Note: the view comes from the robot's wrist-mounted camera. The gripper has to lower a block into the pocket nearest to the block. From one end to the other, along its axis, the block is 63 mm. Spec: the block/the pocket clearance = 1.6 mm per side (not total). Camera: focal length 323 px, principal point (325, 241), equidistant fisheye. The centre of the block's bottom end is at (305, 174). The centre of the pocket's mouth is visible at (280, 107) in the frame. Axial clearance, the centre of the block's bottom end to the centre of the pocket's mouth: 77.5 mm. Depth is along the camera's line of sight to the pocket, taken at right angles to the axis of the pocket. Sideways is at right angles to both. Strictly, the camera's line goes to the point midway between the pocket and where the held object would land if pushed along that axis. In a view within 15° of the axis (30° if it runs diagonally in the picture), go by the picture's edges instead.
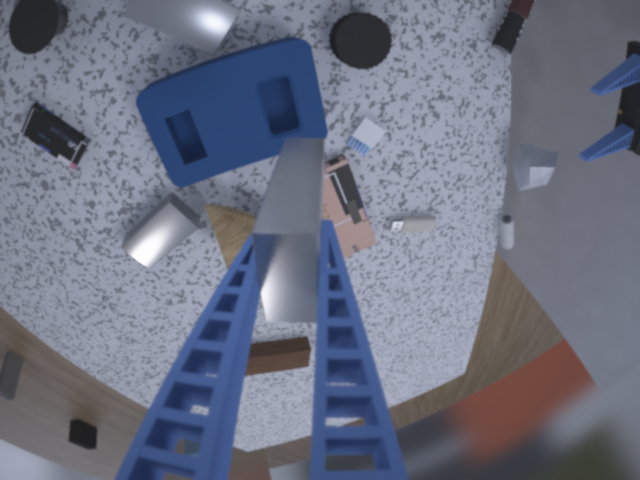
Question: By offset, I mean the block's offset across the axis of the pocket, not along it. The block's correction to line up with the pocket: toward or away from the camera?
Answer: Toward
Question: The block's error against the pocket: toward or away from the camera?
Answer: Away
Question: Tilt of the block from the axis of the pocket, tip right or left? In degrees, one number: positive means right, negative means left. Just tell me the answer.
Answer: 14
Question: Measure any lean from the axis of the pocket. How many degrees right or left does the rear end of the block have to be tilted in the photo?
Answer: 14° right.
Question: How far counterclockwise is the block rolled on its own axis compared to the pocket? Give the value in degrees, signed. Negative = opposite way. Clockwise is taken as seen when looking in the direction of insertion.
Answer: -12
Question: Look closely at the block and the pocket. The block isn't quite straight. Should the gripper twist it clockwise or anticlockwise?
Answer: anticlockwise
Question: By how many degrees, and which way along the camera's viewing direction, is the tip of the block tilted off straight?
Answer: 9° away from the camera
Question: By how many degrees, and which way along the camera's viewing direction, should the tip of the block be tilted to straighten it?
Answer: 9° toward the camera
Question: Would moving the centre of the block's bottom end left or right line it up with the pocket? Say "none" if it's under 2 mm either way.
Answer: right
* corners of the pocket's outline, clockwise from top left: (257, 84), (288, 75), (301, 128), (272, 136)
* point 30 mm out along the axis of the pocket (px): (288, 122)
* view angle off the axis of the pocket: 18°
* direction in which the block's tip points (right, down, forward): [0.02, -0.61, 0.79]
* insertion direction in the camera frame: [-0.26, -0.63, 0.73]
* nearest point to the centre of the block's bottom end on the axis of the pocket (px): (307, 159)
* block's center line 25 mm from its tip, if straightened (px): (320, 207)
